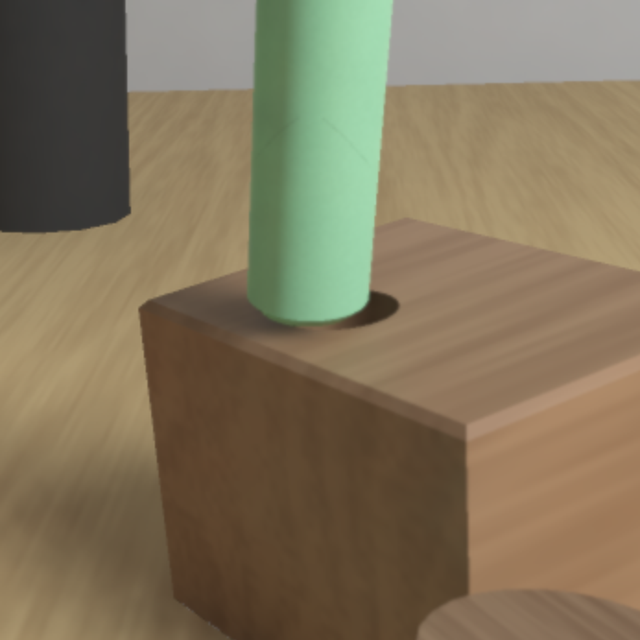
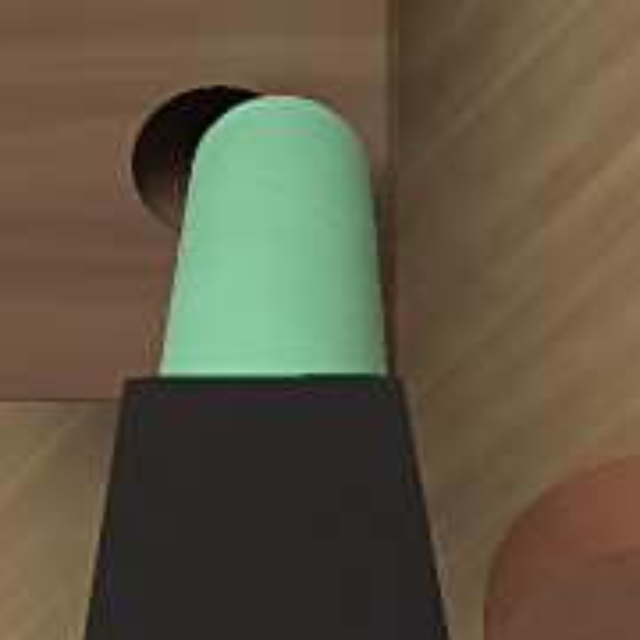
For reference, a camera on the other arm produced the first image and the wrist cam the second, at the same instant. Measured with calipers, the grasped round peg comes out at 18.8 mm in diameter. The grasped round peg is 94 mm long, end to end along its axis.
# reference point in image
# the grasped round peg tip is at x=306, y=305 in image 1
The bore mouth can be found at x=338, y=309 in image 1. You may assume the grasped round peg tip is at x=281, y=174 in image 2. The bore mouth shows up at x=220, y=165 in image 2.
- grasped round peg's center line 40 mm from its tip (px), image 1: x=320, y=53
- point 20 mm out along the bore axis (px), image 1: x=331, y=187
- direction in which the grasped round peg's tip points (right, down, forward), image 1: [0.05, 0.85, 0.53]
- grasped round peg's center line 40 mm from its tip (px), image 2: x=275, y=340
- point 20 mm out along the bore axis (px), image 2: x=216, y=268
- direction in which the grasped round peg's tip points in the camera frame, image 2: [0.04, -0.20, 0.98]
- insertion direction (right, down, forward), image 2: [0.02, -0.36, 0.93]
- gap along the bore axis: 2.5 mm
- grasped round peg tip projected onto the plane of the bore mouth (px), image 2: x=280, y=162
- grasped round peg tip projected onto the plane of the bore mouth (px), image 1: x=307, y=320

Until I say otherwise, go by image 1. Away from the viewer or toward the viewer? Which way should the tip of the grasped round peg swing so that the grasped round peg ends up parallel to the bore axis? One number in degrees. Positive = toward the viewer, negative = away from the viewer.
6.7

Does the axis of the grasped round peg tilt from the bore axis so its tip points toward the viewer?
no

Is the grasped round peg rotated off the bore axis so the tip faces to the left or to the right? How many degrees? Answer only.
left, 6.5 deg

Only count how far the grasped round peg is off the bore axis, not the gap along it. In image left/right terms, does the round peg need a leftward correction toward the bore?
No

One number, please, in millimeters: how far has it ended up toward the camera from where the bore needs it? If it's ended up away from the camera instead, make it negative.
+4.1 mm

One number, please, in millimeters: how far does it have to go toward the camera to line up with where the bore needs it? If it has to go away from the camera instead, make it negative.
-4.1 mm

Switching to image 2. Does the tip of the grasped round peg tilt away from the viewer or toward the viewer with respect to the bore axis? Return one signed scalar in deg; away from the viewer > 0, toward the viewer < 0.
9.3
